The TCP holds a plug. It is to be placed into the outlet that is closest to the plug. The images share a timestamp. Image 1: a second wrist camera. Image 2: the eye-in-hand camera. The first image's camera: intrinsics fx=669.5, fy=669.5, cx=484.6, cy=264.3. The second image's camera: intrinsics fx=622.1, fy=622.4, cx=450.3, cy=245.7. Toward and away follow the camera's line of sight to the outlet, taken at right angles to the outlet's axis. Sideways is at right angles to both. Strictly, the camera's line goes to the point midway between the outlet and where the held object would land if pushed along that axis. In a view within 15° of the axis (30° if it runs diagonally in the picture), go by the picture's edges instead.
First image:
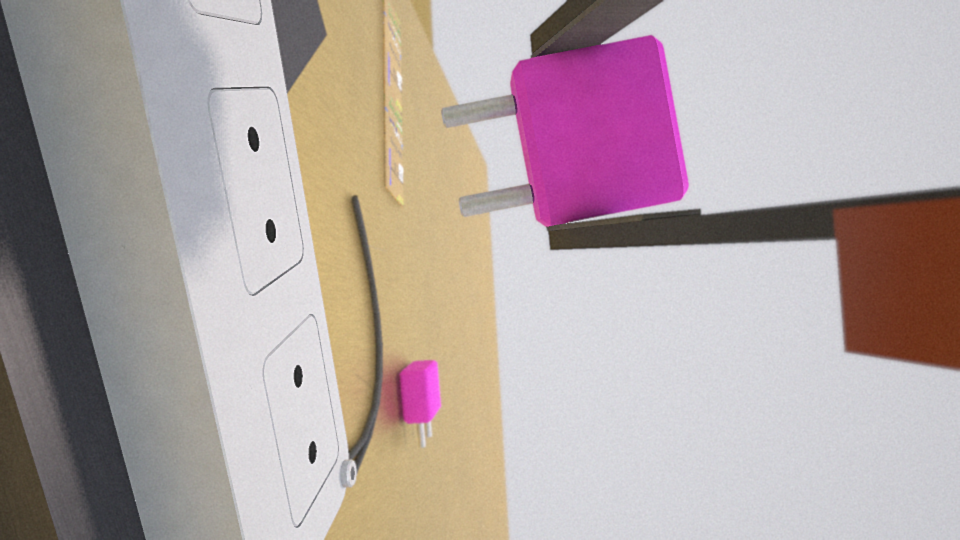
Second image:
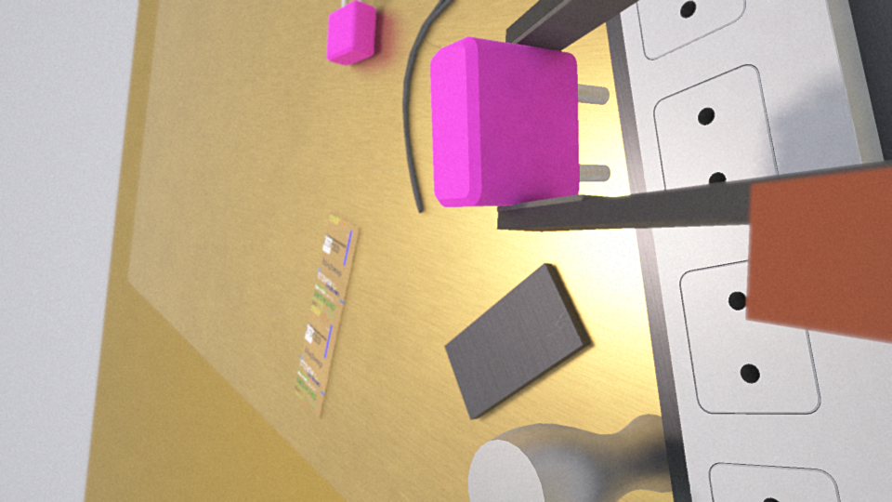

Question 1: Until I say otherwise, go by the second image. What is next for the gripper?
Tilt the plug's rear end 9 degrees up in the image and 4 degrees toward the camera, pivoting on its leading end. Turn it 13 degrees counterclockwise, as seen from its rear end. Shift the plug 5 mm up in the image and 7 mm toward the camera. Then push it straight in.
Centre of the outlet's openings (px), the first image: [262, 185]
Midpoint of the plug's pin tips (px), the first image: [451, 163]
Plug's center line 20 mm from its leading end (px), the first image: [544, 144]
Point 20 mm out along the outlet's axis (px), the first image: [356, 177]
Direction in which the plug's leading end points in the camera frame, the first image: [-0.98, 0.19, 0.00]
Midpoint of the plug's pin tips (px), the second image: [605, 134]
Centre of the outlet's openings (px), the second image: [711, 148]
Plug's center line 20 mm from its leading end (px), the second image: [544, 131]
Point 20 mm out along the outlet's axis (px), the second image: [673, 136]
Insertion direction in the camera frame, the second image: [0.76, 0.06, 0.64]
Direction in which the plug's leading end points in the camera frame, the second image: [0.84, -0.05, 0.55]
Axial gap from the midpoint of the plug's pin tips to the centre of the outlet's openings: 38 mm
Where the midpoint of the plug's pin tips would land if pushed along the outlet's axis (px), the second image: [685, 158]
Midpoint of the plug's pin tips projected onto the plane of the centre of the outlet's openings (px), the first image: [277, 179]
